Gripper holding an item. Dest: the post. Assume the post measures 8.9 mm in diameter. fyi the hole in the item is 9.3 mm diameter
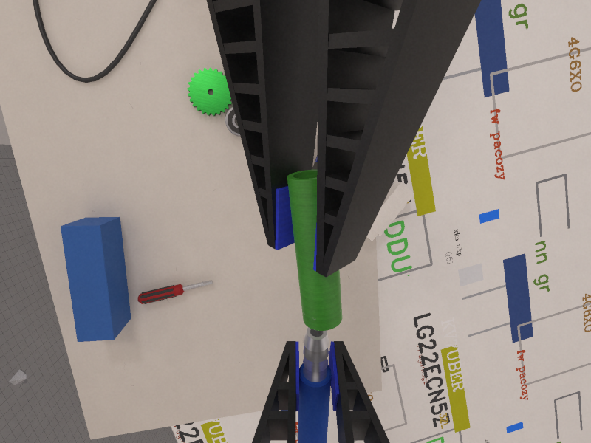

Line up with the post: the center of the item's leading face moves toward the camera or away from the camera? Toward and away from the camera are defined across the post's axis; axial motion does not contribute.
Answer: Away

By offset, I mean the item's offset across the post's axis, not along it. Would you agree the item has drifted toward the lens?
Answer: Yes

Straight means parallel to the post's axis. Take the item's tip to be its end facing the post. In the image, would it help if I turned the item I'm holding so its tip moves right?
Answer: No

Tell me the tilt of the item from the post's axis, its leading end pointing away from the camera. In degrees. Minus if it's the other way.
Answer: -5

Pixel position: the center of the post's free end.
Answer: (316, 331)

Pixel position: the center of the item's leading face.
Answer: (322, 318)

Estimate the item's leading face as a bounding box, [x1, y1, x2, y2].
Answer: [303, 306, 342, 331]

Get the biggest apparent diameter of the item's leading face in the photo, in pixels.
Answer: 39 px

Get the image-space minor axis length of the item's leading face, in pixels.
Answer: 25 px

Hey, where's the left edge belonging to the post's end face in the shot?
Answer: (306, 331)

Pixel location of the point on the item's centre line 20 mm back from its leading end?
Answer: (317, 262)

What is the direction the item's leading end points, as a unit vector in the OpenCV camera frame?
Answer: [0.10, 0.93, 0.35]

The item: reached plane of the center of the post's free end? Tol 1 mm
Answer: No

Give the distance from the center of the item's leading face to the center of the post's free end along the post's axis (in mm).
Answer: 7.8 mm

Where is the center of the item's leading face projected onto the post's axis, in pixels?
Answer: (317, 313)

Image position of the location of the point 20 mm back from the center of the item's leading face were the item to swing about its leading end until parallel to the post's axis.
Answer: (325, 265)

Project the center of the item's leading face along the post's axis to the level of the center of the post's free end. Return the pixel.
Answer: (321, 336)
